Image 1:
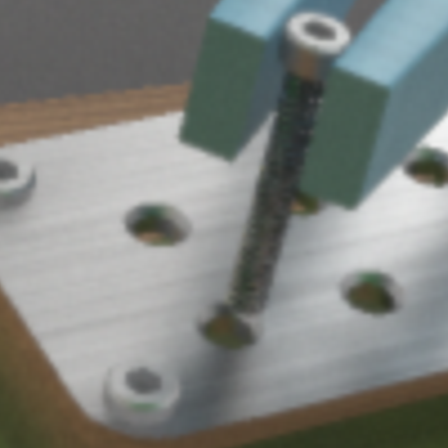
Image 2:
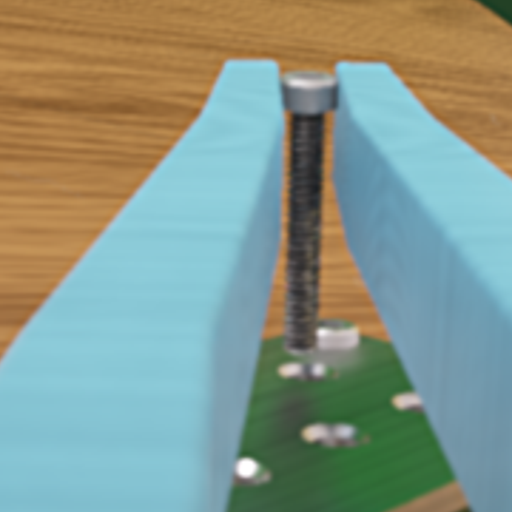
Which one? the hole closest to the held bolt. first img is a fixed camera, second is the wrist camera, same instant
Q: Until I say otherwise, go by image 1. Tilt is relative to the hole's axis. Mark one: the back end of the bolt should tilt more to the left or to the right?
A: left
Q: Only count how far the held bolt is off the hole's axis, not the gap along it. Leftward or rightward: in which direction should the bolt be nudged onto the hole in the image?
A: Leftward
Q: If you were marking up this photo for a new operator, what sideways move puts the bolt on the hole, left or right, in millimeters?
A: Left, 1 mm
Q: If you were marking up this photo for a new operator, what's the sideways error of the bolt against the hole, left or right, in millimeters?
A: Right, 1 mm
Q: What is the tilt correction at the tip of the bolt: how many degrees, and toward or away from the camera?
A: 5° away from the camera
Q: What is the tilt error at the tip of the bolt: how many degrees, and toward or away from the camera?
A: 5° toward the camera
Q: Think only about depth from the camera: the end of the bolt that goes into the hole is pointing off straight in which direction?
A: Toward the camera
